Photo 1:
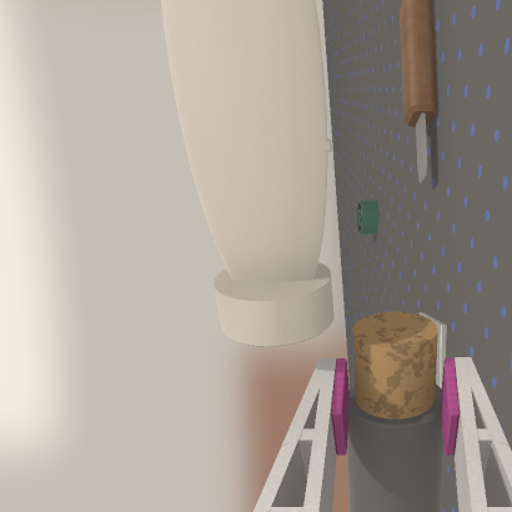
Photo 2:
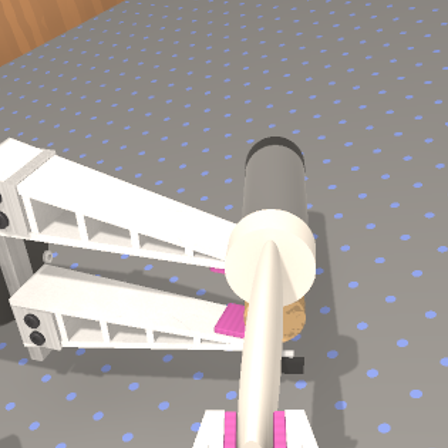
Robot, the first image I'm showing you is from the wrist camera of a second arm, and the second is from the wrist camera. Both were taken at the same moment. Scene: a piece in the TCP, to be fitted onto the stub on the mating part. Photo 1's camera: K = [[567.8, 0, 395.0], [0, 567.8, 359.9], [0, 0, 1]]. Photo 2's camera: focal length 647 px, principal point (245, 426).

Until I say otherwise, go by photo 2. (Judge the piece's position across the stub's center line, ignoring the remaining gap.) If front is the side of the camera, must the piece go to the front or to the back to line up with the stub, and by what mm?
To the back, 26.2 mm.

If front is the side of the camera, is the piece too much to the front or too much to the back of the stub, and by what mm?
Too much to the front, 26.2 mm.

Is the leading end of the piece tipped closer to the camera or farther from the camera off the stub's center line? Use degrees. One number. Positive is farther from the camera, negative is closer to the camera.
0

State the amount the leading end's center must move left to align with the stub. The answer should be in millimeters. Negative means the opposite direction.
-0.9

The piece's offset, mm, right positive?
-0.9 mm

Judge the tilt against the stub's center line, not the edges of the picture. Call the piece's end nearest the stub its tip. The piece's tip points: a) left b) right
b
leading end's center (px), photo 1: (278, 320)
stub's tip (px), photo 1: (395, 328)
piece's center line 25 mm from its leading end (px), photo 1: (264, 209)
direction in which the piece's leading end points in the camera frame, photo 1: [0.01, 0.86, 0.51]
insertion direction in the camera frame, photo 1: [0.00, 0.88, 0.48]
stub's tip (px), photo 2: (274, 319)
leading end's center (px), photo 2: (271, 249)
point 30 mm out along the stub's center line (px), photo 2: (274, 384)
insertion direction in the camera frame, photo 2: [0.03, -0.73, 0.69]
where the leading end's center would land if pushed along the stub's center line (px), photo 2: (271, 244)
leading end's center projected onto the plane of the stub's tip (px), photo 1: (279, 330)
